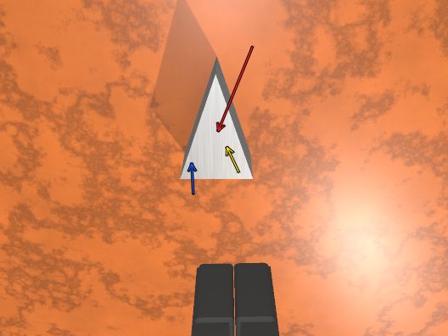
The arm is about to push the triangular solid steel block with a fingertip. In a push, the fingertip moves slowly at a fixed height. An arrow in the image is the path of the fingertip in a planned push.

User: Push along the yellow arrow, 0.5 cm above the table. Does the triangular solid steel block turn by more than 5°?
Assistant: No
